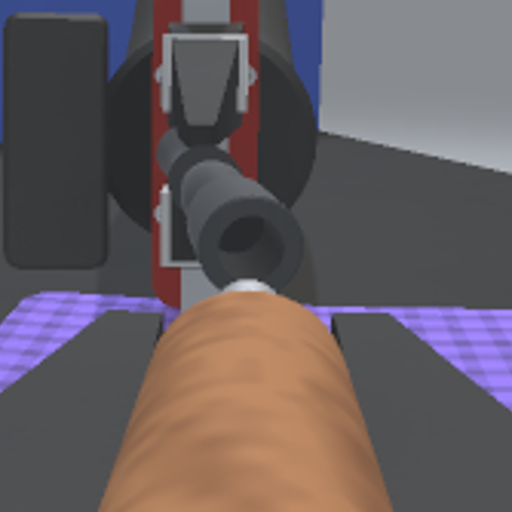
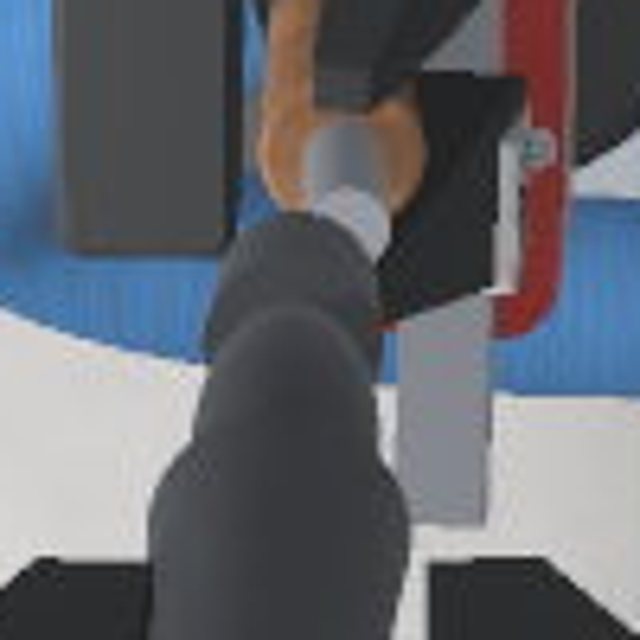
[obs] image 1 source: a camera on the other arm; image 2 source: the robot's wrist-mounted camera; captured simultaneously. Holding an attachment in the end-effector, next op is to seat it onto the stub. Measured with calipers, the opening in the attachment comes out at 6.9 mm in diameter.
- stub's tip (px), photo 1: (248, 313)
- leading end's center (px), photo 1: (251, 248)
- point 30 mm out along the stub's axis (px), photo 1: (248, 253)
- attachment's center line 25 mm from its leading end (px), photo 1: (225, 210)
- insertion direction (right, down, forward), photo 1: [0.00, -0.02, -1.00]
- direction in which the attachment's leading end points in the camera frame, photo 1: [0.14, -0.01, -0.99]
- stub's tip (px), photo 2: (347, 229)
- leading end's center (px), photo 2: (297, 289)
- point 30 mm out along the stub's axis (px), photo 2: (358, 377)
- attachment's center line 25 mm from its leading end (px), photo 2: (290, 375)
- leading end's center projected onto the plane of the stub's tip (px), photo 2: (297, 233)
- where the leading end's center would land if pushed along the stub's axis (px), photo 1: (251, 273)
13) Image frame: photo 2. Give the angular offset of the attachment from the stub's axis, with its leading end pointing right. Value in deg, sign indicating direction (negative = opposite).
0
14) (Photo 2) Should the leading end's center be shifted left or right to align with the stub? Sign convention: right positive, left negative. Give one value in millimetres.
3.8
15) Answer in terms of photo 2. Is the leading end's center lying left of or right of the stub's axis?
left
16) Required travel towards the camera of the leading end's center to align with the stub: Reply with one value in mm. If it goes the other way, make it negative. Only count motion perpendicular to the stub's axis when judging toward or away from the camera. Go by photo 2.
0.2
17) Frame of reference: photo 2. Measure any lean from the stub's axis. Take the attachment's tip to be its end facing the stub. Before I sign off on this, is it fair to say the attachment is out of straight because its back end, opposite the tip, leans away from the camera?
No
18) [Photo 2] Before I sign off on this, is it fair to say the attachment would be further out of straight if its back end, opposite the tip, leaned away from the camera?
No
